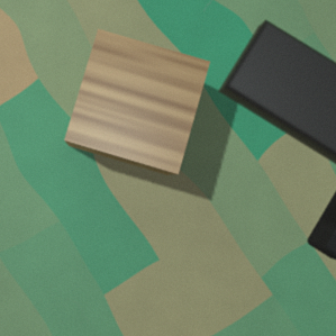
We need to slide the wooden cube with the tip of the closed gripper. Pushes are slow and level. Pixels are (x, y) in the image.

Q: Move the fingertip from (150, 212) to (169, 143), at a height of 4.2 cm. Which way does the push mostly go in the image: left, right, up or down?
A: up

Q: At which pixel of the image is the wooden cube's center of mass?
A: (134, 106)

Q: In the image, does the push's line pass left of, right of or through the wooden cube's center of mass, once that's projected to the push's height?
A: Right of it

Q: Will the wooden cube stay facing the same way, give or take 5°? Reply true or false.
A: false
